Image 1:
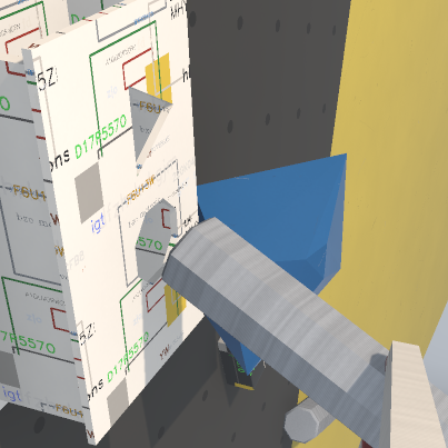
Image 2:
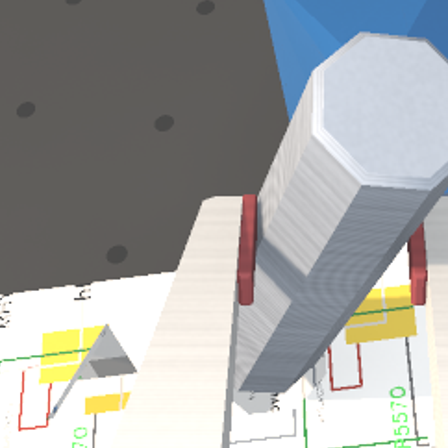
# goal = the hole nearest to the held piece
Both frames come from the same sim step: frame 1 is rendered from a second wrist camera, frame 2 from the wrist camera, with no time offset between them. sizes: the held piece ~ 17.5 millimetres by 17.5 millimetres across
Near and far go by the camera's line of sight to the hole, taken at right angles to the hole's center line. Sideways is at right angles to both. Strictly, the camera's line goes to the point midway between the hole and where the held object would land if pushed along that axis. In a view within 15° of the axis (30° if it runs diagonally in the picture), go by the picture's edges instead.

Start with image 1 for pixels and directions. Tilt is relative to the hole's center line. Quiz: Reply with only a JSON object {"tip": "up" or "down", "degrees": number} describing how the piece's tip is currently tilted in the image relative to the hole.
{"tip": "up", "degrees": 24}
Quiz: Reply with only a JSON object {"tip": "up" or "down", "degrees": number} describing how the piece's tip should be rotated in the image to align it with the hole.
{"tip": "down", "degrees": 24}
